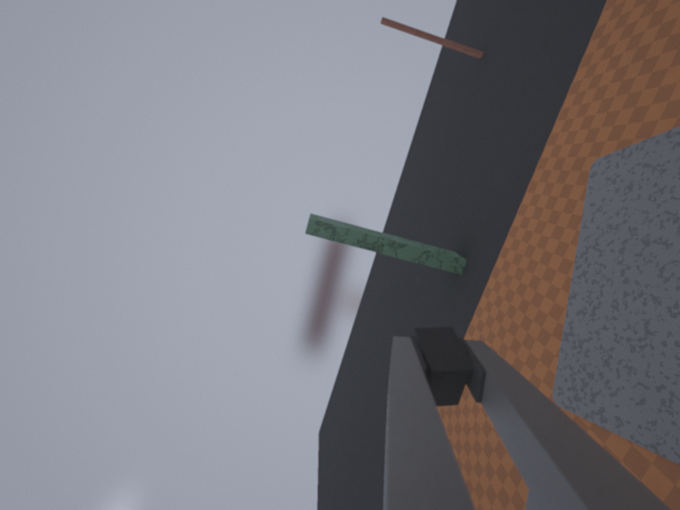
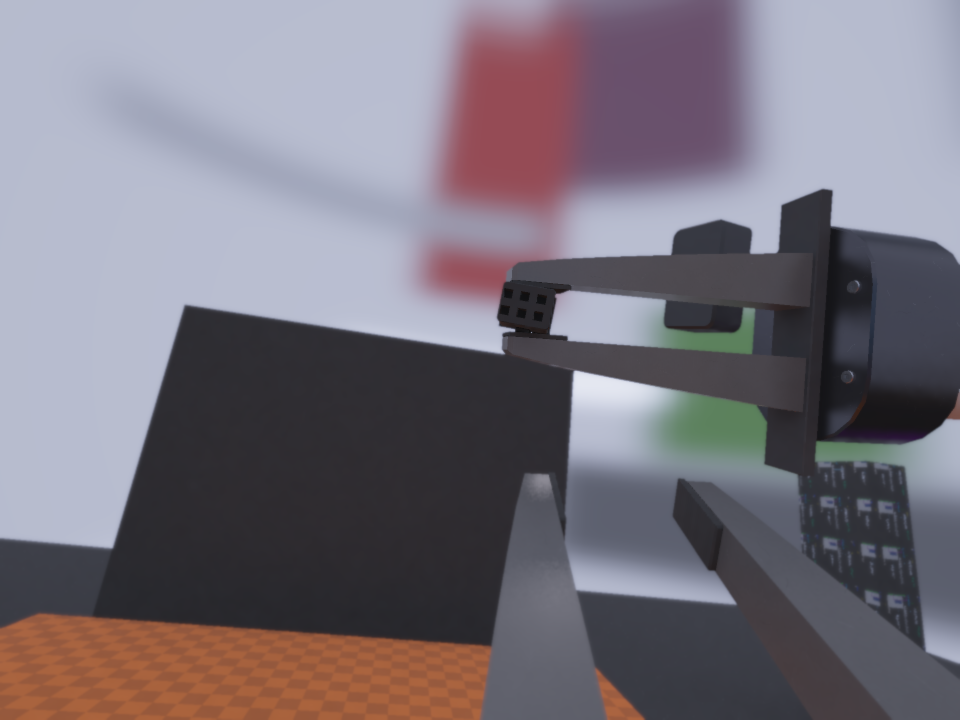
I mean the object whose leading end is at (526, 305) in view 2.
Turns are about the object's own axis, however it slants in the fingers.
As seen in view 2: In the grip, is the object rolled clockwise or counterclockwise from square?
Clockwise
